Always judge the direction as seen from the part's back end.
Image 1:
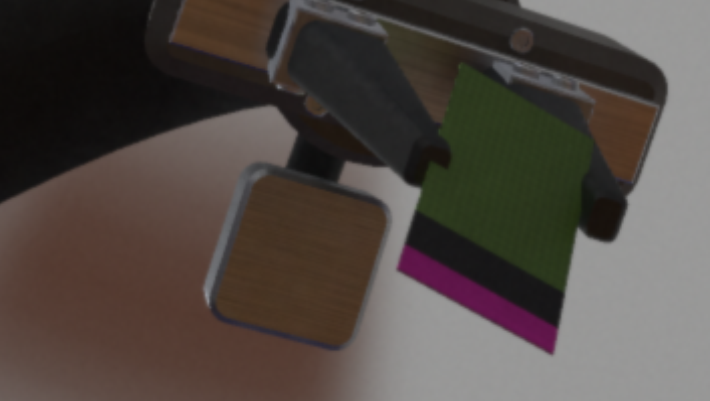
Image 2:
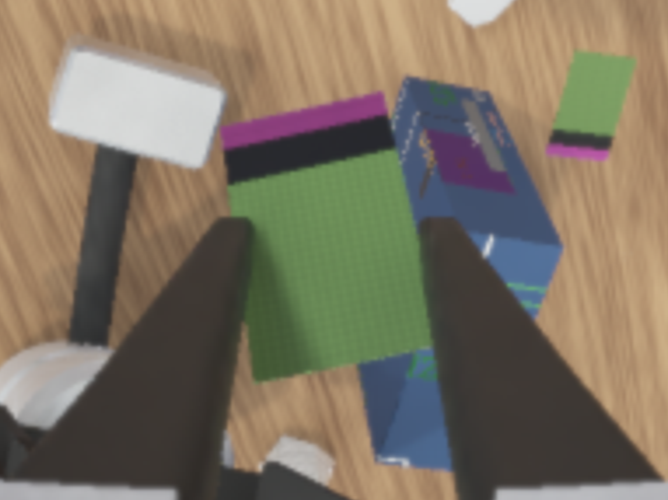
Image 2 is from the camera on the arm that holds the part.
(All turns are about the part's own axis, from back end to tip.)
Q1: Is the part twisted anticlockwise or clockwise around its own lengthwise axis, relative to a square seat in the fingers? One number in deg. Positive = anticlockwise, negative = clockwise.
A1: 9
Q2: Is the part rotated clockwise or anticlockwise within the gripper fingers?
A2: Anticlockwise
